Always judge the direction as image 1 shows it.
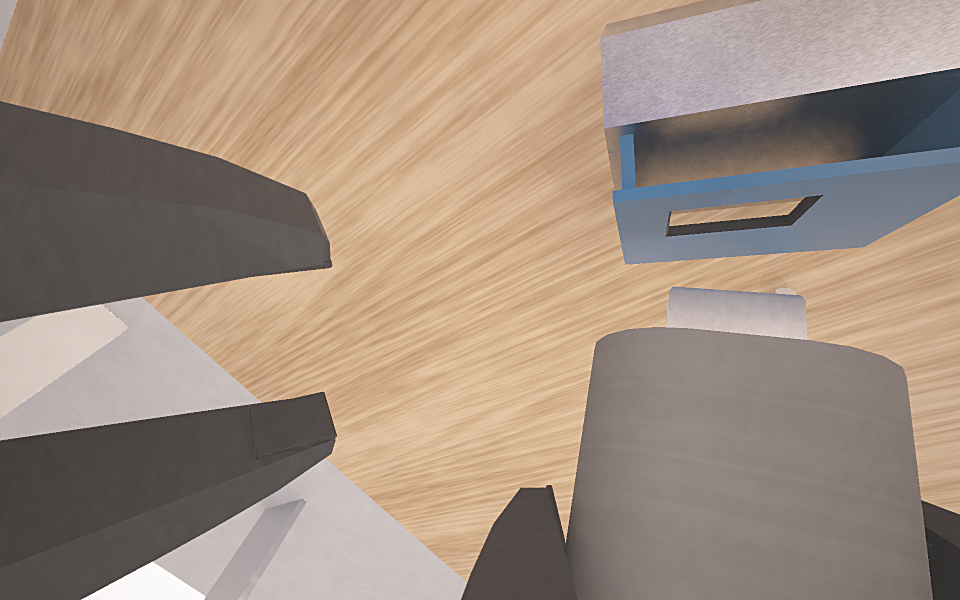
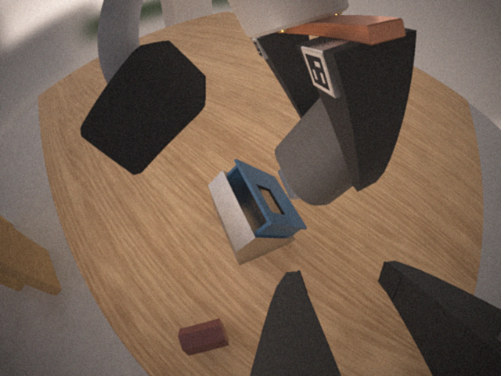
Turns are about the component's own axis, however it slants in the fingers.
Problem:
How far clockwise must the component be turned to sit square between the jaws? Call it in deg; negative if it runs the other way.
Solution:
18
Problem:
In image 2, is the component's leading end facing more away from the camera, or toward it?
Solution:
away
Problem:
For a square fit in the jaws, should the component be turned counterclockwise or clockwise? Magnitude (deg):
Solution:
18 degrees clockwise
